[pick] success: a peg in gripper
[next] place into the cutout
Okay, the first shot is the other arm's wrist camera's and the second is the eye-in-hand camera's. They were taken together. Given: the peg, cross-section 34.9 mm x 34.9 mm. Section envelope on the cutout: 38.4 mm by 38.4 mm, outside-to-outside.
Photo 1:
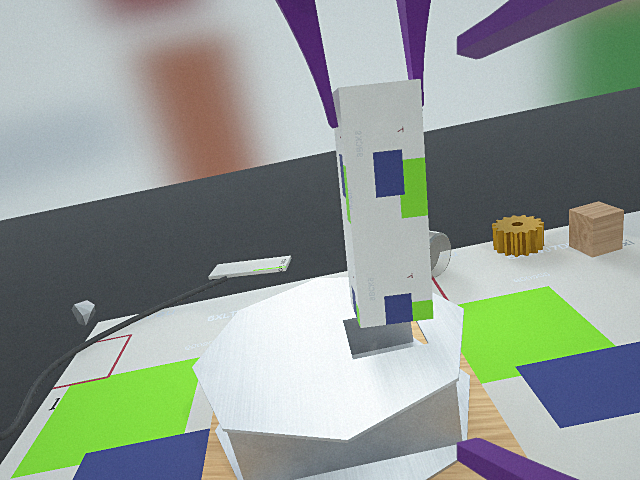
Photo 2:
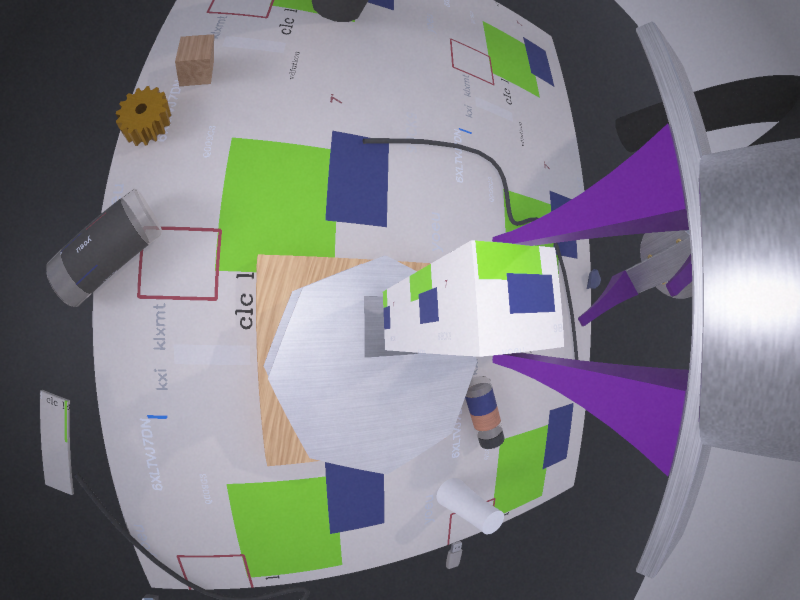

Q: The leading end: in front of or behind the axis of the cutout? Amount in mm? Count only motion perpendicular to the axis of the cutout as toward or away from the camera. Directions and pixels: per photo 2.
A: 6 mm behind

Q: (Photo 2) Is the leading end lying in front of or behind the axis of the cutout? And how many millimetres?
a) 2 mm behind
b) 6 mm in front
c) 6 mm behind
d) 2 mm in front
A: c

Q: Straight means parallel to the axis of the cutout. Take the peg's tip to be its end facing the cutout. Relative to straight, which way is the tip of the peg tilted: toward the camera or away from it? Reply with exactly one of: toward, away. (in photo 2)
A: away

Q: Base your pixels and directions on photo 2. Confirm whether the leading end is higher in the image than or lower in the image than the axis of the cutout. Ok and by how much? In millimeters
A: 5 mm higher

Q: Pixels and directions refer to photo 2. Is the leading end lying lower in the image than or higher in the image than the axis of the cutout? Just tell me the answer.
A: Higher

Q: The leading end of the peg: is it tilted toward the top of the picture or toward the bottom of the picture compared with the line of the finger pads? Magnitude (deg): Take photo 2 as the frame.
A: 7.0 degrees down

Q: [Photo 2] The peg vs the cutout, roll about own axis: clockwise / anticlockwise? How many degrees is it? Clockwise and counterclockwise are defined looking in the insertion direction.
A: 0.4 degrees anticlockwise

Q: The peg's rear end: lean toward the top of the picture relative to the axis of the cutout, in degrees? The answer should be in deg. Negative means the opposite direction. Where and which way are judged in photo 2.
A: 4.7
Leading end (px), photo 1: [389, 310]
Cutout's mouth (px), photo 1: [382, 331]
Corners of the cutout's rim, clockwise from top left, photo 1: [342, 320], [408, 306], [428, 343], [352, 359]
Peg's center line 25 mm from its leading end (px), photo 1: [385, 263]
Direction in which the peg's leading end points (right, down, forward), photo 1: [0.11, 0.97, 0.23]
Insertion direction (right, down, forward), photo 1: [0.19, 0.90, 0.38]
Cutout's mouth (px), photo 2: [392, 326]
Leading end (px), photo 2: [411, 319]
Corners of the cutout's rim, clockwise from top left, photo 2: [364, 296], [418, 296], [418, 353], [364, 357]
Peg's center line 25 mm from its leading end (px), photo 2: [426, 316]
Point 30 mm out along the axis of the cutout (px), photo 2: [414, 328]
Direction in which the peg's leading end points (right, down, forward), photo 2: [-0.30, 0.12, 0.95]
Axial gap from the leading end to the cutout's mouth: 15 mm
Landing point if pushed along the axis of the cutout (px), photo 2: [400, 319]
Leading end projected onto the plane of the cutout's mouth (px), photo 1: [393, 335]
